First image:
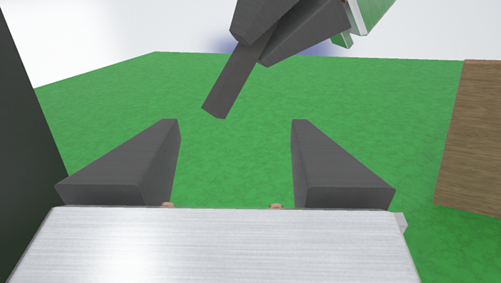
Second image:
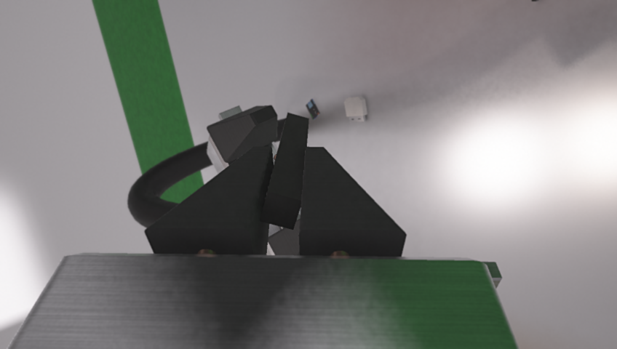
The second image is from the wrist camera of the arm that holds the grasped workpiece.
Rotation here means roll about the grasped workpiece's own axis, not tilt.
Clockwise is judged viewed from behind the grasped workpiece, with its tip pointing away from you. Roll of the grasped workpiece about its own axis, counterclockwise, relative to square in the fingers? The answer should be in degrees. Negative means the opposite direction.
-16
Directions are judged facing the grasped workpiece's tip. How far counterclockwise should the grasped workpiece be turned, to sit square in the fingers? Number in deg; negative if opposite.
-16
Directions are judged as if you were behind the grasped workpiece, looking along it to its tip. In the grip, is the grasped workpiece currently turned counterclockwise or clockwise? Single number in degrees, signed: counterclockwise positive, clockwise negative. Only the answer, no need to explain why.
-16
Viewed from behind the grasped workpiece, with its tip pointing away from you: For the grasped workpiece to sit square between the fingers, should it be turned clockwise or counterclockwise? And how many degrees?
16° counterclockwise
